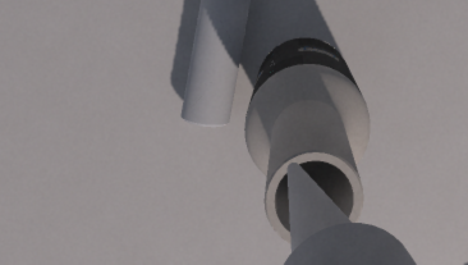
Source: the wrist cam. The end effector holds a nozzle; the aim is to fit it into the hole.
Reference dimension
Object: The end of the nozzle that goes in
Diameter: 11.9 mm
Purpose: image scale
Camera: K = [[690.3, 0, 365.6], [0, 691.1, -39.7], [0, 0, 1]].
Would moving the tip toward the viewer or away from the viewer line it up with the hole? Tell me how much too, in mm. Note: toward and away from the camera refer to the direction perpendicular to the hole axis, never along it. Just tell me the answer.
9 mm away

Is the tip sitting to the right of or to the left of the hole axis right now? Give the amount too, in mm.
4 mm left

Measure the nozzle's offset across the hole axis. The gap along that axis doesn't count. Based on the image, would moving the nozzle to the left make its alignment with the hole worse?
Yes

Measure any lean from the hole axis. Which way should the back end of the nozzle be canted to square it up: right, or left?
It should be canted left.

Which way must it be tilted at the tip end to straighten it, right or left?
right

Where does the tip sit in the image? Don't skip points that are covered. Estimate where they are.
(293, 169)

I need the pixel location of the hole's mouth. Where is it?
(314, 200)

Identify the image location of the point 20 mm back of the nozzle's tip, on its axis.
(310, 209)

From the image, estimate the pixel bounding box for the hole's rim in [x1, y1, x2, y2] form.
[274, 160, 353, 239]

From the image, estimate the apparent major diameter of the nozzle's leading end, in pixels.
14

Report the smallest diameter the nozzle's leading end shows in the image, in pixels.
13

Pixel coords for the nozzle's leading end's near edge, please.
(293, 162)

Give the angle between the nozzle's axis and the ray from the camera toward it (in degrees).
19

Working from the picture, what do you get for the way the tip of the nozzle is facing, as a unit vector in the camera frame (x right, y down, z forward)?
[-0.23, -0.02, 0.97]

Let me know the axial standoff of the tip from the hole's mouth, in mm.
9

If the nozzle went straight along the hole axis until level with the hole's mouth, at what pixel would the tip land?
(293, 154)

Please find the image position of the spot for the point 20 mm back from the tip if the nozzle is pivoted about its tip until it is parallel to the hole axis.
(293, 209)
